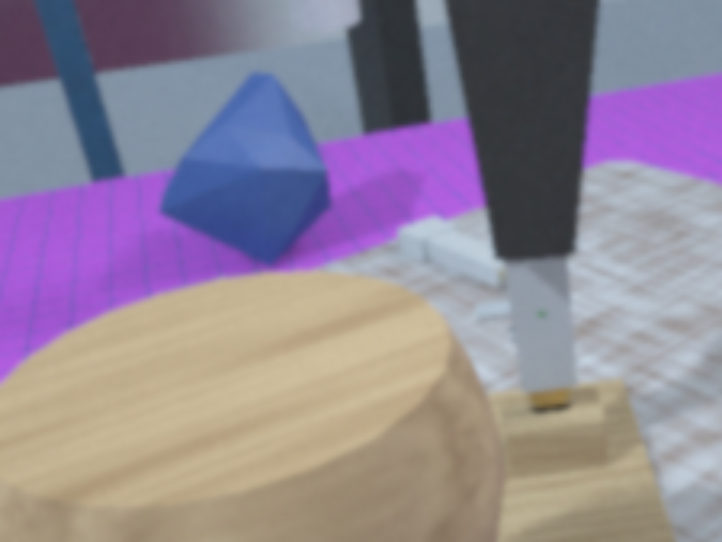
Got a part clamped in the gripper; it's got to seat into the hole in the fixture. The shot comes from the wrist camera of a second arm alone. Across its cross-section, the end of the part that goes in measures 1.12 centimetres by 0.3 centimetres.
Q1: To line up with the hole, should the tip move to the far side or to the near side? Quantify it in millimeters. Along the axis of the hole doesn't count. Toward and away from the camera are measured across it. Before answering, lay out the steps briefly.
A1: Tip at [550, 401], hole at [551, 408]
Gap along the axis ≈ 2.1 mm
Pushed straight in, it lands at [550, 408]
Its miss has a component of 0.3 px to the far side
Scale that way ≈ 2.1 px/mm
Offset = 0.3 / 2.1 = 0.1 mm
Answer: 0.1 mm to the near side
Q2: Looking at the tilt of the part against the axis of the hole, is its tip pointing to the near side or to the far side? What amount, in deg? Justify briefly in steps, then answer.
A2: Tip at [550, 401]
30 mm back along its center line: [540, 312]
If it were straight, that would be at [542, 295]
The difference has a component of 13.3 px to the near side
At about 1.86 px/mm, that's 13.3 / 1.86 = 7.2 mm
Its top leans asin(7.2 / 30) = 14° that way, so its tip points to the far side
Answer: 14 degrees to the far side
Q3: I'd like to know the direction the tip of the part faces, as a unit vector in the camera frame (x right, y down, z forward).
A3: [0.08, 0.72, 0.69]
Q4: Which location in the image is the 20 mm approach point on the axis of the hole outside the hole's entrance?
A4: [546, 340]
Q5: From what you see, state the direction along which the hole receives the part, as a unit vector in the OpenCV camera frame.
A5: [0.07, 0.86, 0.50]
